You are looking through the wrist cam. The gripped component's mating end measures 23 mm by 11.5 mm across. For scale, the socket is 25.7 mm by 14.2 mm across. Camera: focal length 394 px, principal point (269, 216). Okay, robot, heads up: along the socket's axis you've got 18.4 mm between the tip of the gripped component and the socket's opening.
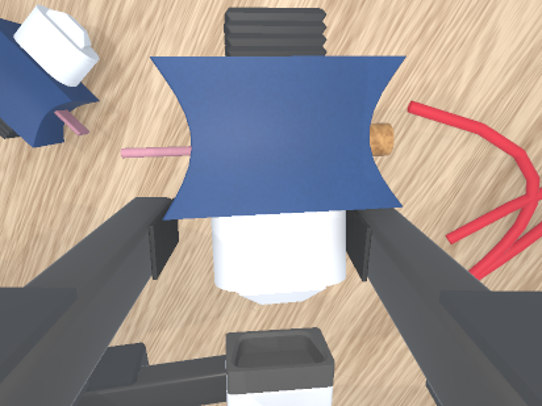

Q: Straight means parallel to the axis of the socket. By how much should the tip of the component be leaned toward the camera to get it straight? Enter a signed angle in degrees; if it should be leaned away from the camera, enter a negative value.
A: -8°

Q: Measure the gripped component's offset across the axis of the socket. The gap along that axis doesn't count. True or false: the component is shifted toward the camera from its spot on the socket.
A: True

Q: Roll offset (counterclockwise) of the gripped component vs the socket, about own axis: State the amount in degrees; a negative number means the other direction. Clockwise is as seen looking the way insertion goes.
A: 0

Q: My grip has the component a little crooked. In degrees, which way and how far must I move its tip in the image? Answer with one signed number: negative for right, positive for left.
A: 3°
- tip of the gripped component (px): (280, 298)
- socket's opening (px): (277, 347)
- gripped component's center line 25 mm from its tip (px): (277, 207)
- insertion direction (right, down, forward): [-0.02, 0.96, 0.29]
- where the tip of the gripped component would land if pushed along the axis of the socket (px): (278, 356)
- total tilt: 8°
